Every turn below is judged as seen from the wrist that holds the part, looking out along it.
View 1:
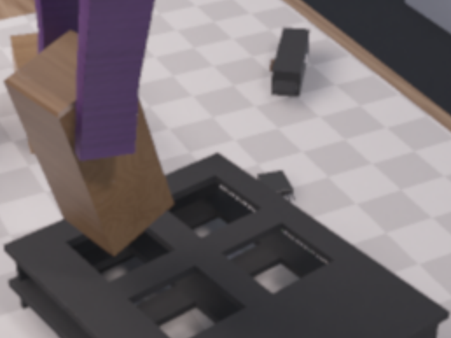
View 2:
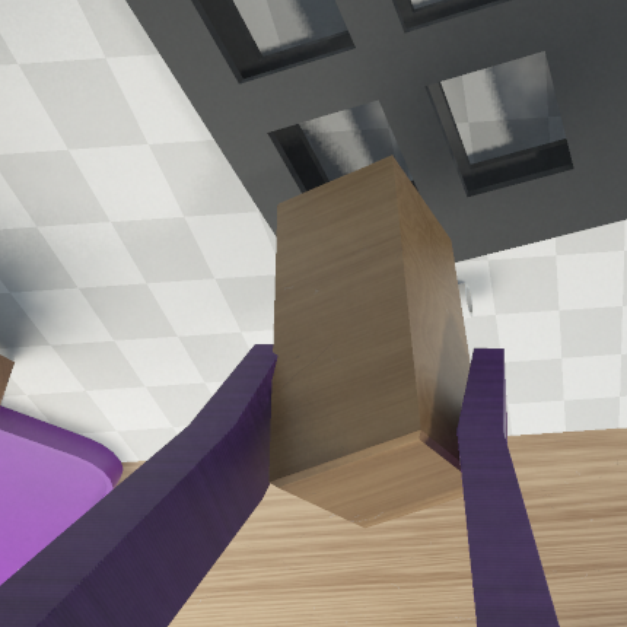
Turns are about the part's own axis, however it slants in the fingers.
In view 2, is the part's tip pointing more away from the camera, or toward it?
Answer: Away
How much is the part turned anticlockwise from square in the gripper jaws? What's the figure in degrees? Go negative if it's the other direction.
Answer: 18
